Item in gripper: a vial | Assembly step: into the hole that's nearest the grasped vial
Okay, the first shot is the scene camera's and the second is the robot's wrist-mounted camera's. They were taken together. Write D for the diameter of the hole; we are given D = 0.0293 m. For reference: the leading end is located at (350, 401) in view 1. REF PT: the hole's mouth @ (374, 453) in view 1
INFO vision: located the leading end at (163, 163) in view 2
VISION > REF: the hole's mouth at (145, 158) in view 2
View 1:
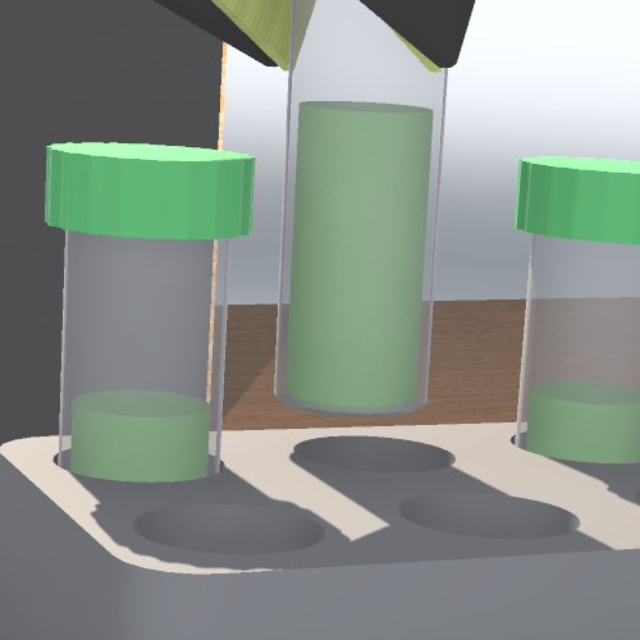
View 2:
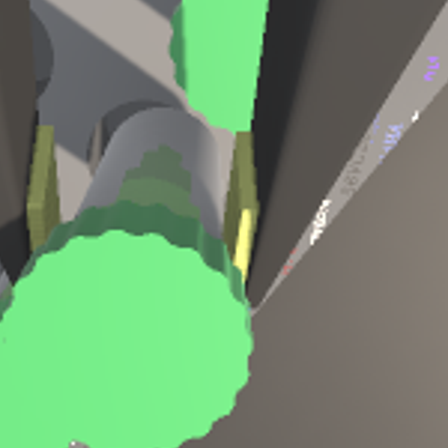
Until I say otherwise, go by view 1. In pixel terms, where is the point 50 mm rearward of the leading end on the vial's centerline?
(365, 120)
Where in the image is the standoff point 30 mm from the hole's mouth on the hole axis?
(385, 287)
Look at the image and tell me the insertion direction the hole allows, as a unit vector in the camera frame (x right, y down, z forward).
[-0.06, 0.97, 0.21]
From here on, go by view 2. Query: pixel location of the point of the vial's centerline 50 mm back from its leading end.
(148, 235)
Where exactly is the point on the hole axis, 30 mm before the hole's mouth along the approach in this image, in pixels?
(136, 197)
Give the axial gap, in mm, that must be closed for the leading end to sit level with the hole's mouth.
9 mm
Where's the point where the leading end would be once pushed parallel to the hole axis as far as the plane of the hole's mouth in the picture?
(165, 152)
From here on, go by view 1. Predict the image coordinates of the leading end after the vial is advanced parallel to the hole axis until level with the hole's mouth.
(347, 450)
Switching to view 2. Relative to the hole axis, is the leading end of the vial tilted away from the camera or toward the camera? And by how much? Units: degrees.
Away, 1°
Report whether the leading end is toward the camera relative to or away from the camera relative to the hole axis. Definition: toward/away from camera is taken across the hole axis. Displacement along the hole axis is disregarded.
Toward
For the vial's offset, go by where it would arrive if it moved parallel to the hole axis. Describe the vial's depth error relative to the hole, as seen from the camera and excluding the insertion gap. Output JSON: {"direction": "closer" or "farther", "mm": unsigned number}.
{"direction": "closer", "mm": 2}
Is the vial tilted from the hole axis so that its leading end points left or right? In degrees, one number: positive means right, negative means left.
1
